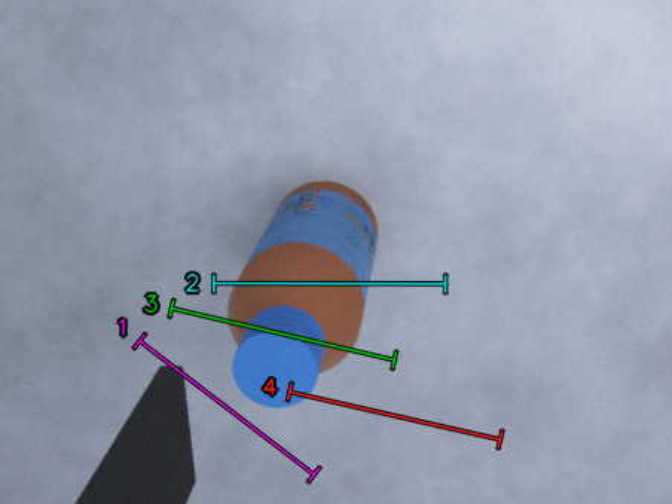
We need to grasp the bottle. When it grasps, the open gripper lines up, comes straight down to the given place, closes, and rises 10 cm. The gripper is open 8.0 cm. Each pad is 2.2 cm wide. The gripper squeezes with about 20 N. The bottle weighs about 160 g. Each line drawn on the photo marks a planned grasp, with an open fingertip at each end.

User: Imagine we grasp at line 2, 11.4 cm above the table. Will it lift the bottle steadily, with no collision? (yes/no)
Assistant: no
